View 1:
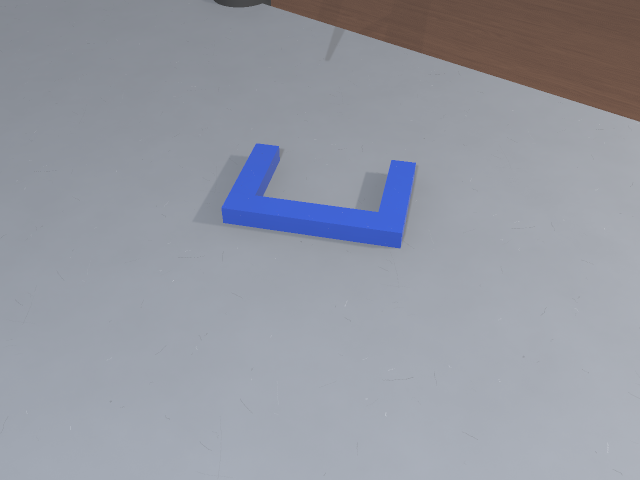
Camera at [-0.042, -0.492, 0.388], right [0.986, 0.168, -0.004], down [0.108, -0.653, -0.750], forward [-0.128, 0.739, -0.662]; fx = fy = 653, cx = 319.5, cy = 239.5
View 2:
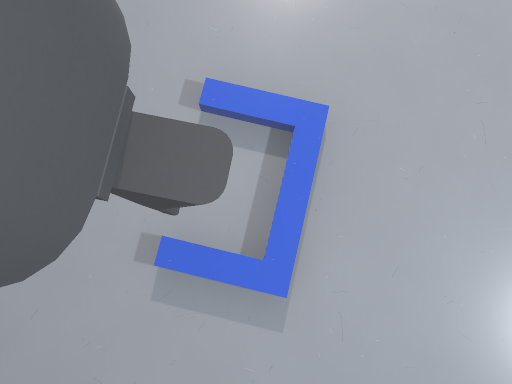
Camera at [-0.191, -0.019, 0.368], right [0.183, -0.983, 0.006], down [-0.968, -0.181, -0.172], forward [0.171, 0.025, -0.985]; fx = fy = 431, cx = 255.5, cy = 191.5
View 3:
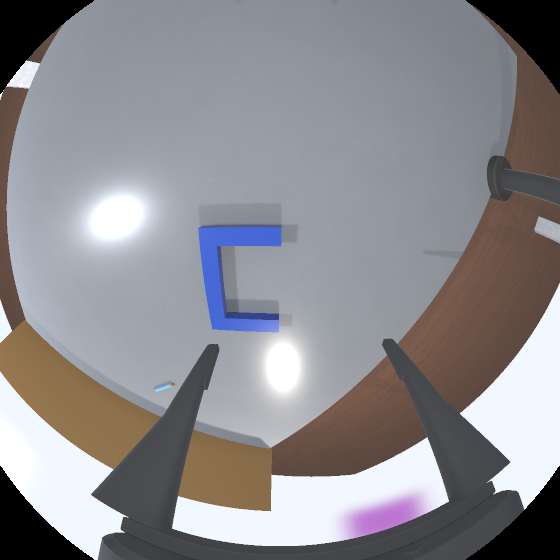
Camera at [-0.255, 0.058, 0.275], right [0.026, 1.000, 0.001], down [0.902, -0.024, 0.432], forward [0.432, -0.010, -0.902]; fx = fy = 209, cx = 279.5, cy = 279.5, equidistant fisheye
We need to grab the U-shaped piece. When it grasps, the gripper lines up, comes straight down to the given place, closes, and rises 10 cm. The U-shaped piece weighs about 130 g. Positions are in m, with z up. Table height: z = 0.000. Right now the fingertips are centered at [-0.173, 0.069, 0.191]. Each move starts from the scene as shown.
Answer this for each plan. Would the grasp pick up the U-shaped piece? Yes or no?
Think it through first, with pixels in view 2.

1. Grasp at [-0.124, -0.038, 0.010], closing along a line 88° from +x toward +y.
Open fingertips: [233, 180] and [345, 204]
Their height above the table: 0.010 m
Way in: clear.
The fingers overlap it by 0.008 m from their tips.
Width at the pads: 0.024 m
Once gripped, the pads press on it head-on.
Weight: about 130 g
Center of mass: [261, 188], 0.028 m horizontally from the middle of where it's gripped
The pads can hold that.
Answer: Yes

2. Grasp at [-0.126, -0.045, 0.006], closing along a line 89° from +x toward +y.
Open fingertips: [241, 185] and [352, 208]
Their height above the table: 0.006 m
Way in: clear.
The fingers overlap it by 0.011 m from their tips.
Width at the pads: 0.024 m
Once gripped, the pads press on it head-on.
Weight: about 130 g
Center of mass: [261, 188], 0.029 m horizontally from the middle of where it's gripped
The pads can hold that.
Answer: Yes

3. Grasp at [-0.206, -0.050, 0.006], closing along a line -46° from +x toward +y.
Open fingertips: [237, 326] and [334, 261]
Their height above the table: 0.006 m
Way in: clear.
The fingers overlap it by 0.012 m from their tips.
They meet a corner or a slope.
That's too steep for friction to hold.
Answer: No

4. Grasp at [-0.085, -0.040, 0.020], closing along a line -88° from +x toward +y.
Open fingertips: [243, 137] and [357, 154]
Their height above the table: 0.020 m
Way in: clear.
Between the pads: nothing. They close 0.002 m short of it.
Answer: No

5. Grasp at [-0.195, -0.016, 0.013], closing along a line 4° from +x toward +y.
Open fingertips: [240, 333] and [255, 213]
Their height above the table: 0.013 m
Way in: clear.
The fingers overlap it by 0.005 m from their tips.
Width at the pads: 0.024 m
Once gripped, the pads press on it about 5° from head-on.
Weight: about 130 g
Center of mass: [261, 188], 0.072 m horizontally from the middle of where it's gripped
The pads can hold that.
Answer: Yes
